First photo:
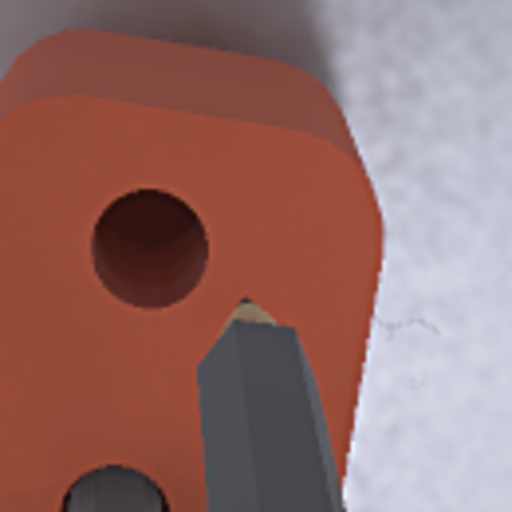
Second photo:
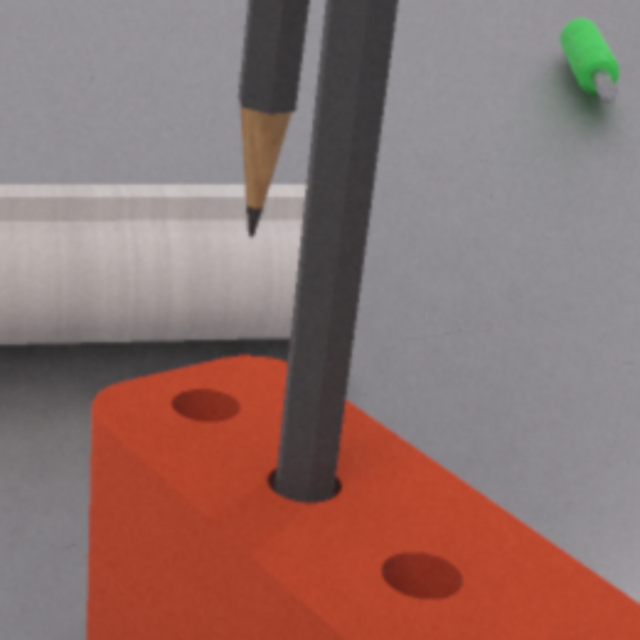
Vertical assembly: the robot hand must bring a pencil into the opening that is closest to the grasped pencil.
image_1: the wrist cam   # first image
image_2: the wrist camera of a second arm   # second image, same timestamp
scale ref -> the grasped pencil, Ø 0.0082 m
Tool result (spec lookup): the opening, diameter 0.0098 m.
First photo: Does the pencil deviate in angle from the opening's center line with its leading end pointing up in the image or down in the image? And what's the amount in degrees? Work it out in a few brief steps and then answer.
Leading end at x=245, y=303
30 mm back along its center line: x=265, y=430
If it were straight, that would be at x=260, y=416
The difference has a component of 13.9 px down in the image
At about 15.62 px/mm, that's 13.9 / 15.62 = 0.9 mm
Its tail end leans asin(0.9 / 30) = 2° that way, so its leading end points up in the image
Answer: Up, 2 degrees
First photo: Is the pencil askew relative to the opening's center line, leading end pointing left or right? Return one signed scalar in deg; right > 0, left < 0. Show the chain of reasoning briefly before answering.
Leading end at x=245, y=303
30 mm back along its center line: x=265, y=430
If it were straight, that would be at x=260, y=416
The difference has a component of 4.6 px right
At about 15.86 px/mm, that's 4.6 / 15.86 = 0.3 mm
Its tail end leans asin(0.3 / 30) = 1° that way, so its leading end points left
Answer: -1
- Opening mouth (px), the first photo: x=149, y=249
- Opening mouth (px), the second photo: x=205, y=405
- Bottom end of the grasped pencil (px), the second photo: x=251, y=236
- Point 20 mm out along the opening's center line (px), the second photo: x=215, y=273
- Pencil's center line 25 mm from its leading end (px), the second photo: x=272, y=50
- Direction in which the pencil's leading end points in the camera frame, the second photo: [-0.11, 0.84, 0.53]
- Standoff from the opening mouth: 23.3 mm
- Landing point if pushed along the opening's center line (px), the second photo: x=238, y=388
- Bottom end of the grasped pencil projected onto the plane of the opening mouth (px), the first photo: x=236, y=236
